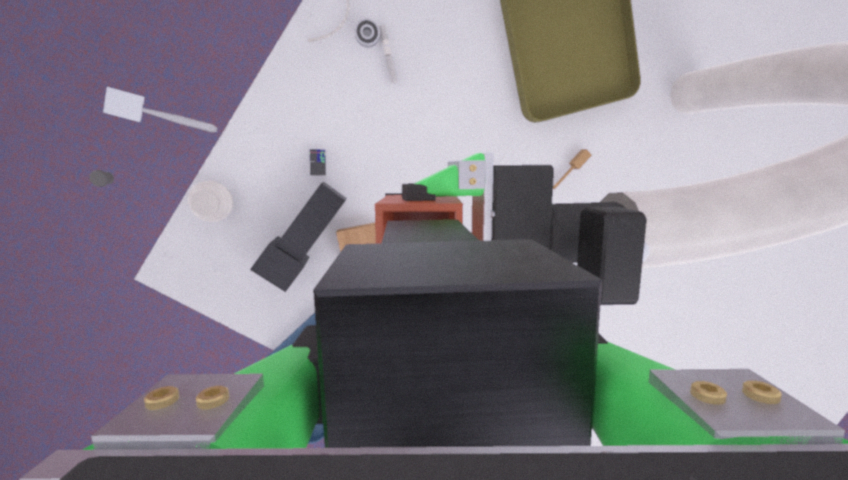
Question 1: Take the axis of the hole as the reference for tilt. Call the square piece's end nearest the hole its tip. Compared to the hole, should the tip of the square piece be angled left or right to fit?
Right.

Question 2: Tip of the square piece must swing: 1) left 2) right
2

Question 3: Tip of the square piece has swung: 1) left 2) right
1

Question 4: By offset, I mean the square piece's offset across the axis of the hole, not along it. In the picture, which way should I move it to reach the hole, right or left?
left

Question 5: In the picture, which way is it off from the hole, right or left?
right

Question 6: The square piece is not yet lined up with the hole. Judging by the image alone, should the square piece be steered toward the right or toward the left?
Toward the left
